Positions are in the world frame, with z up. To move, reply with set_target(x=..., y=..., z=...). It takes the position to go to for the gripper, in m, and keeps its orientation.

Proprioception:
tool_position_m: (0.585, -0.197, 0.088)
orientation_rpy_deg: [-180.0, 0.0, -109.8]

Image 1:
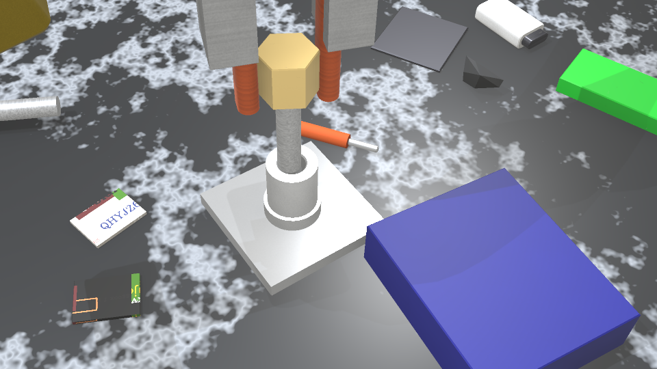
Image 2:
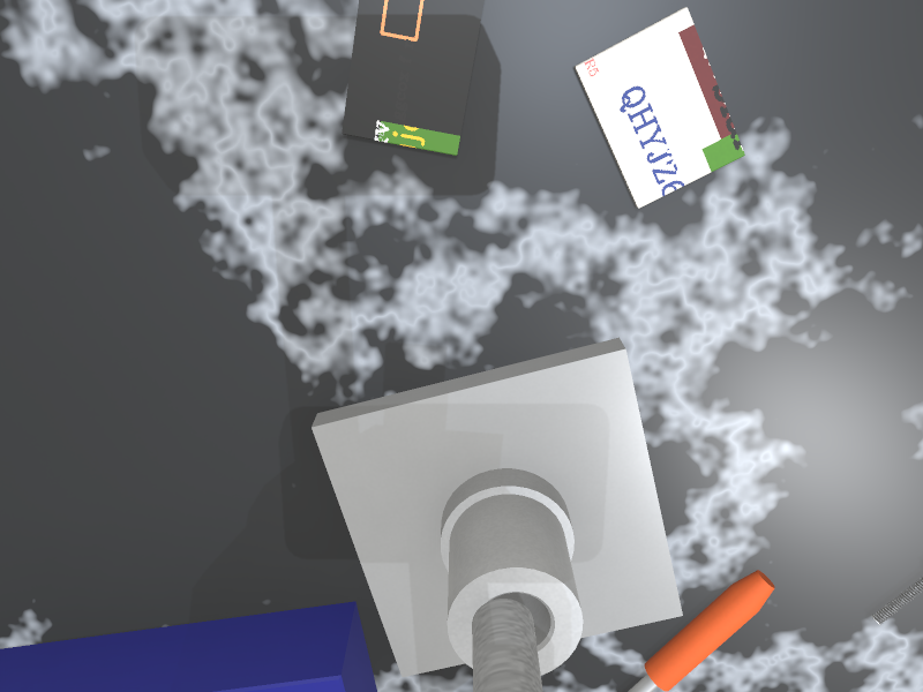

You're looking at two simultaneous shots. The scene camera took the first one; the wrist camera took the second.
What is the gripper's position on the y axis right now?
-0.197
